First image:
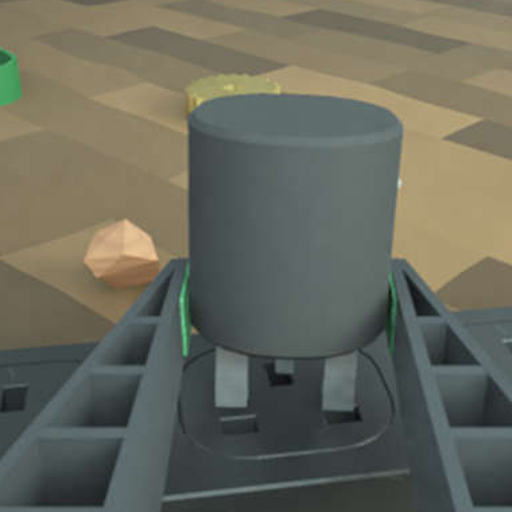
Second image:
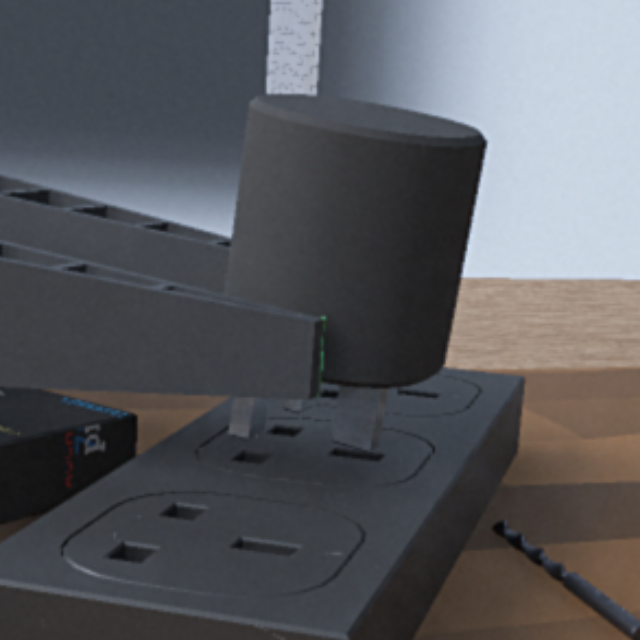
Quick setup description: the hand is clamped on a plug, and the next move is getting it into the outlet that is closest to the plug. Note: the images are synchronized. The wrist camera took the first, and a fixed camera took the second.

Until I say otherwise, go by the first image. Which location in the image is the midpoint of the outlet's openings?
(283, 392)
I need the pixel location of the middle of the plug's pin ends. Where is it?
(284, 382)
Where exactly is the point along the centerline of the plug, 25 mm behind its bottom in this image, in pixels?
(288, 277)
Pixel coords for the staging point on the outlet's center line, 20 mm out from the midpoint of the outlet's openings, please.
(284, 315)
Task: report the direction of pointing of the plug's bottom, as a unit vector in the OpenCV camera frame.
[-0.04, 0.92, 0.39]
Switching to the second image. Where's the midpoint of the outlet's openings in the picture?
(317, 449)
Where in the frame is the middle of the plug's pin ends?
(317, 434)
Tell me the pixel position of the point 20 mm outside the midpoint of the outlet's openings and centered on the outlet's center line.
(324, 344)
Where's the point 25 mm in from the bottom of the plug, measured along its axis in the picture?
(338, 305)
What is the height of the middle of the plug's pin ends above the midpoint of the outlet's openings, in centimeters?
0.29
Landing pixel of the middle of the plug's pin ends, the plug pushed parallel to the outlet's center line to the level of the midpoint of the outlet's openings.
(316, 449)
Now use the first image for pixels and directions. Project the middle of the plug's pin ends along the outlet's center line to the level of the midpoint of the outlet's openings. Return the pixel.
(284, 393)
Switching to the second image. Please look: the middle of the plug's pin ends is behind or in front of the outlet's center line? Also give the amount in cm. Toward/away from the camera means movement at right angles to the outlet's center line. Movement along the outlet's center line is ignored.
0.01 cm in front
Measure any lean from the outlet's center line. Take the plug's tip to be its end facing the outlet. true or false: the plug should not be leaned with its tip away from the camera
true
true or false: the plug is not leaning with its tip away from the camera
false
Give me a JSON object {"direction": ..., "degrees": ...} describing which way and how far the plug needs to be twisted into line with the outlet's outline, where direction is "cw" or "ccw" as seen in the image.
{"direction": "ccw", "degrees": 10}
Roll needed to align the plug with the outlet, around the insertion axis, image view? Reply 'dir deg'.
ccw 10
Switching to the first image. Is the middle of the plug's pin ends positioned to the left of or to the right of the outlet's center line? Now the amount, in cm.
0.01 cm right
